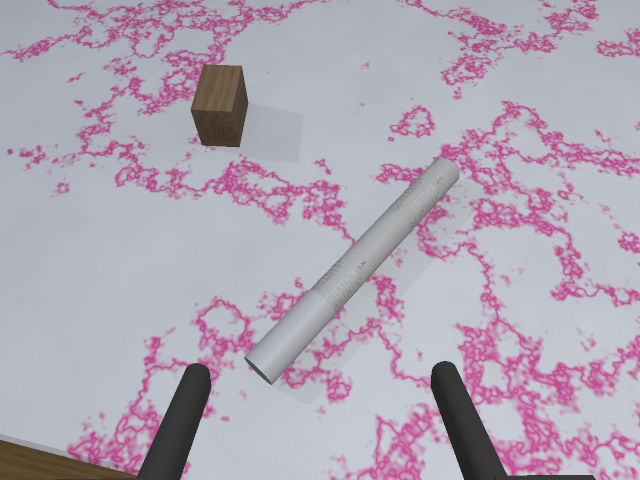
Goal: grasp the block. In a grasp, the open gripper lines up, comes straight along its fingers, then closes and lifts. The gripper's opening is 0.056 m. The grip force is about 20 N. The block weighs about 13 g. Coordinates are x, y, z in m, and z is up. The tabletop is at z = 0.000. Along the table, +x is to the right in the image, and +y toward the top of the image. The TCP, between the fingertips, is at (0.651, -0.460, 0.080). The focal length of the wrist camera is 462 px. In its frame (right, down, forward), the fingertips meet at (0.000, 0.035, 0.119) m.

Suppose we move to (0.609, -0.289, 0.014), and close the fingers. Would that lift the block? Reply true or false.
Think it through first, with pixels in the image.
Open fingertips: (197, 101) and (296, 100)
Their height above the table: 0.014 m
Way in: clear.
The fingers overlap it by 0.025 m from their tips.
Width at the pads: 0.022 m
Once gripped, the pads press on it head-on.
Weight: about 13 g
Center of mass: (221, 106)
The pads can hold that.
Answer: true

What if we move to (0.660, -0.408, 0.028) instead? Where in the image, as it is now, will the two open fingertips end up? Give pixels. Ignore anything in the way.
(273, 281) and (409, 279)

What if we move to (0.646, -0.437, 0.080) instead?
(203, 293) and (401, 291)

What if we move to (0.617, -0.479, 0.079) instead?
(60, 460) and (295, 458)
